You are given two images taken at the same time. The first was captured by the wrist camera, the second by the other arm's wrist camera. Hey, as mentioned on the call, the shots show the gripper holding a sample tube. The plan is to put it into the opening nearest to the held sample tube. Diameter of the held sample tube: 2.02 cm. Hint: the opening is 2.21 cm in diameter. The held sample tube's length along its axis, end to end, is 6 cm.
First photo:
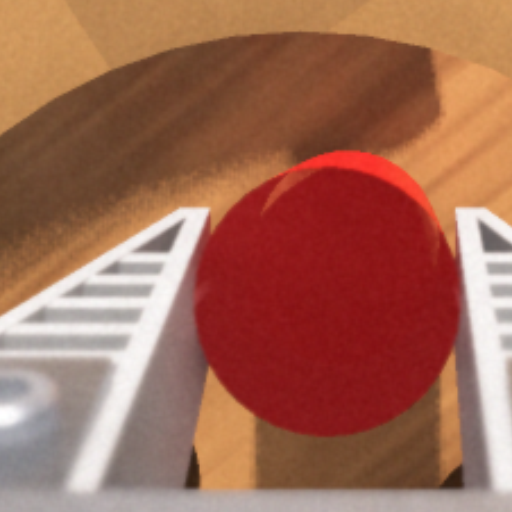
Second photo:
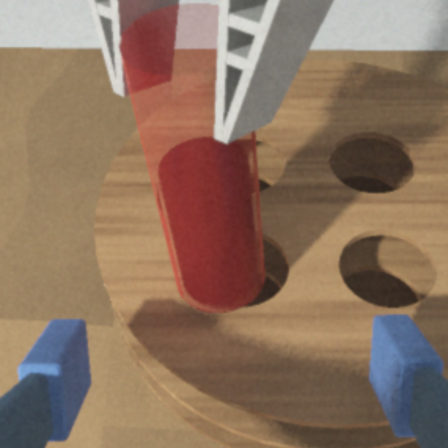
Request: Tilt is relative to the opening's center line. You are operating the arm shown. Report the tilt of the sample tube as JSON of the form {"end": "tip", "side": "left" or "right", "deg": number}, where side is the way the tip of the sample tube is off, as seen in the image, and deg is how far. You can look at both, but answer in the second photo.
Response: {"end": "tip", "side": "right", "deg": 3}
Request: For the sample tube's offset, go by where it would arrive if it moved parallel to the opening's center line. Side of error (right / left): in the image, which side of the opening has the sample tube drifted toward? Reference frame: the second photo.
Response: Left
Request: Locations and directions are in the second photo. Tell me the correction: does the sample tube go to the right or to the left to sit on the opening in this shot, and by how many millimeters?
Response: To the right, 4.9 millimeters
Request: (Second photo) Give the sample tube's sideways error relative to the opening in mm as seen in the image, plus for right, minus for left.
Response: -4.9 mm
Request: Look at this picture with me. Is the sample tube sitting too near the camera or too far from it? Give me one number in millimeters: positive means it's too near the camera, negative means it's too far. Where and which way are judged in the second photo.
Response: +4.0 mm
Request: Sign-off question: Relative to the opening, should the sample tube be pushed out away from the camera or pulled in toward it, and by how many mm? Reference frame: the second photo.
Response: Out away from the camera, 4.0 mm
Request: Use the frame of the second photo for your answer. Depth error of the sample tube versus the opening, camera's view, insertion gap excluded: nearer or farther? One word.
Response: nearer
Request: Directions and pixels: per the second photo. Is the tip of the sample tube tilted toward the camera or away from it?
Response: toward
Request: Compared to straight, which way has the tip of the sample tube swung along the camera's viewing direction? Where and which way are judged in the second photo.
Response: Toward the camera
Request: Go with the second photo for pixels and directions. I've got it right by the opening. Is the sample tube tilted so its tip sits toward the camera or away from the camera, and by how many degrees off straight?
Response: Tip toward the camera, 5°
